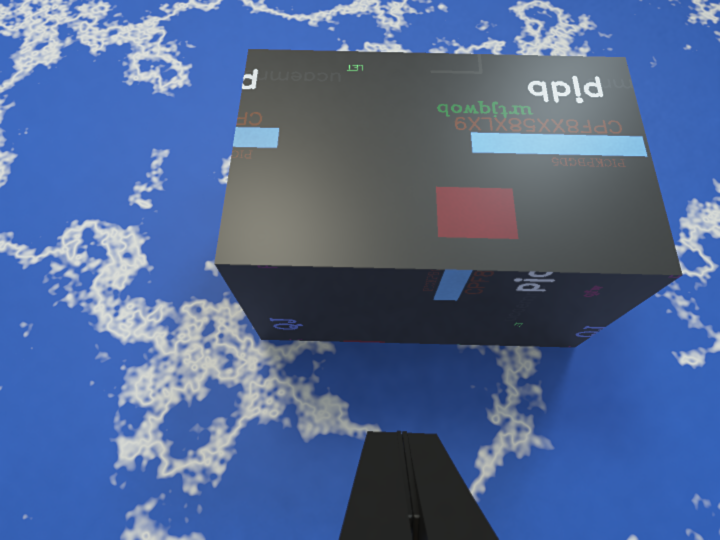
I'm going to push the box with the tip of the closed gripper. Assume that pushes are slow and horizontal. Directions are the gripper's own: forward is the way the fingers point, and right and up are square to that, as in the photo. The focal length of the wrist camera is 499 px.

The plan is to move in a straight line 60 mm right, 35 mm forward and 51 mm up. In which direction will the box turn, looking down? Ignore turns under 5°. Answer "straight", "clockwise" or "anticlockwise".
anticlockwise
